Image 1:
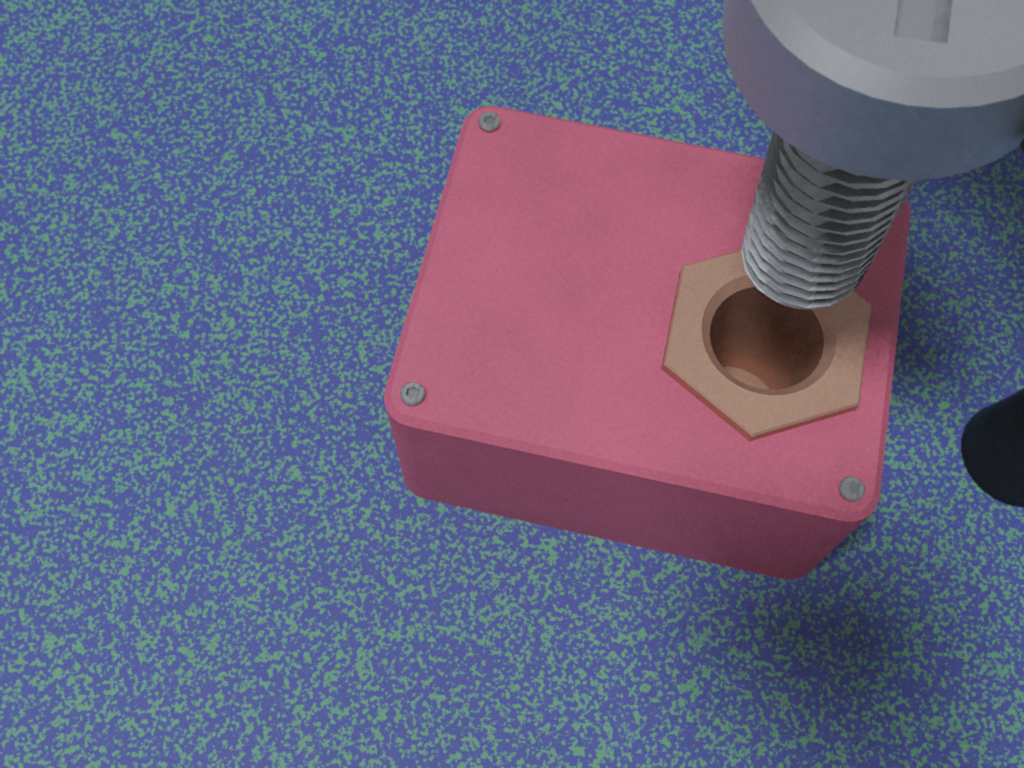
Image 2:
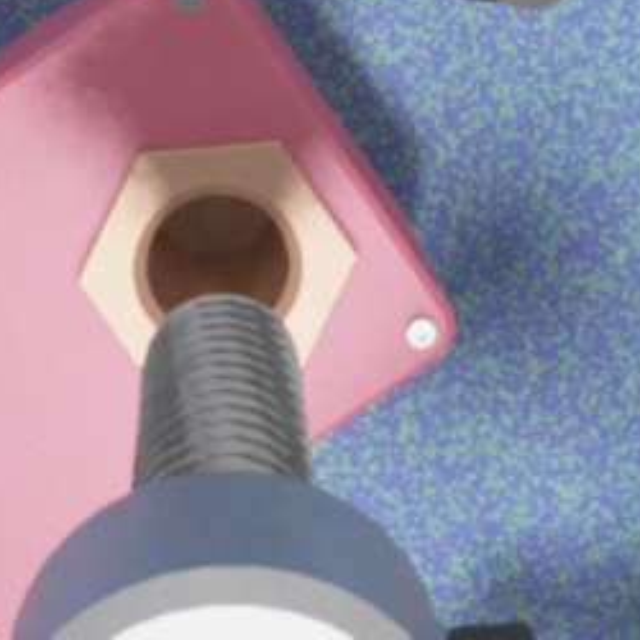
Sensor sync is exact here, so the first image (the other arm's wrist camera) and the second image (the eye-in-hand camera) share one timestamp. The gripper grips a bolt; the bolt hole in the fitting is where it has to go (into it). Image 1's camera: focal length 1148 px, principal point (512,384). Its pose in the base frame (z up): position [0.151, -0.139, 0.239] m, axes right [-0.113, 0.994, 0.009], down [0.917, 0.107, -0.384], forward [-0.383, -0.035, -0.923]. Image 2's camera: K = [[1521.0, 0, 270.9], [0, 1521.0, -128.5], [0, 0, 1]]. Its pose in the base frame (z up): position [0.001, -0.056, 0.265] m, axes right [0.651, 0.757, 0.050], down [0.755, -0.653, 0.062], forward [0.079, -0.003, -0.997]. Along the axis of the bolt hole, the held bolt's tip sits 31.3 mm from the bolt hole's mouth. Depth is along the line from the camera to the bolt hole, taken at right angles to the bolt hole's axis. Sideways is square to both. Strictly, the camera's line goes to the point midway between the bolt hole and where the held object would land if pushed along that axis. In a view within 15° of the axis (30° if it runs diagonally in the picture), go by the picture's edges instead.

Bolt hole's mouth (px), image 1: (768,332)
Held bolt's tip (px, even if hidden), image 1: (803,254)
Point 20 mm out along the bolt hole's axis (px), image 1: (794,281)
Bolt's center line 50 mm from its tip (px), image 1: (879,66)
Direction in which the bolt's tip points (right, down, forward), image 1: [0.06, 0.33, 0.94]
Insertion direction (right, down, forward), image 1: [-0.01, 0.38, 0.92]
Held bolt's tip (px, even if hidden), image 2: (221,365)
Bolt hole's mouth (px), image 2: (218,269)
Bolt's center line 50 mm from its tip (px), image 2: (225,621)
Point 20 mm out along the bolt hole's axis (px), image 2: (220,318)
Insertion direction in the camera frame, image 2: [-0.05, -0.06, 1.00]
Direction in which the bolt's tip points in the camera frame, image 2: [-0.04, -0.15, 0.99]
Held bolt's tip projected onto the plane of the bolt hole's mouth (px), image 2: (217,281)
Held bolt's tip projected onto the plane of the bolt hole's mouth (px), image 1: (762,338)
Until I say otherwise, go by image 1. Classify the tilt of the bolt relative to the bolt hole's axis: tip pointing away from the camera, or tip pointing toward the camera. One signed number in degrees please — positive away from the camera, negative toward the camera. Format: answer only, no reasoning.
5
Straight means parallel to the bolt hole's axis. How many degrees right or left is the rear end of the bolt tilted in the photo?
2° left.
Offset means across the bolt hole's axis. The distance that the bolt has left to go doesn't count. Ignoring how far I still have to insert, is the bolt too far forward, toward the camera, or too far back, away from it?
It's too far forward.
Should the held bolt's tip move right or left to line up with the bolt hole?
Right
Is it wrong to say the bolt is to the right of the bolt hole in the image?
Yes
